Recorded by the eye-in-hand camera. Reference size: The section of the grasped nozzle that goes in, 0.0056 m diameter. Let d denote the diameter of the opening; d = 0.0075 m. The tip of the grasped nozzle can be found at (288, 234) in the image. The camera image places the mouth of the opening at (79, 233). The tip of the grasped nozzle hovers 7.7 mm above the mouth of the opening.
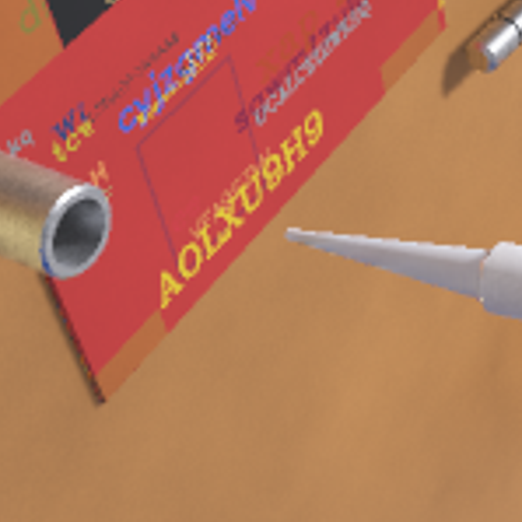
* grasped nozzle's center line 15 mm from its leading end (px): (402, 258)
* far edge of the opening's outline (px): (100, 240)
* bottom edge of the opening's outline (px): (64, 267)
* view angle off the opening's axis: 54 degrees
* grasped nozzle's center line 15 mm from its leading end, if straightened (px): (401, 276)
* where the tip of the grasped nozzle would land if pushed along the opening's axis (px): (231, 213)
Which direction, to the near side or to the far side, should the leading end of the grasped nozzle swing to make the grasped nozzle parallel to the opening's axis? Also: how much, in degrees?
near side, 4 degrees
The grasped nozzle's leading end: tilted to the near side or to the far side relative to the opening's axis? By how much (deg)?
far side, 4 degrees
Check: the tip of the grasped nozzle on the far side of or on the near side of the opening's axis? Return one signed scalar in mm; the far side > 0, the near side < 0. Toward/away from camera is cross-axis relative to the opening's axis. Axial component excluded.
+24.1
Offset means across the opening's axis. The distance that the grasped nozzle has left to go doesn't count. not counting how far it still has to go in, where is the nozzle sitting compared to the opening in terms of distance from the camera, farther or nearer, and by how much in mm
farther, 24.1 mm
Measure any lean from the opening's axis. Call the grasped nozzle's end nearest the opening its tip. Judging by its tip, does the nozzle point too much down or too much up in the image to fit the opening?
down
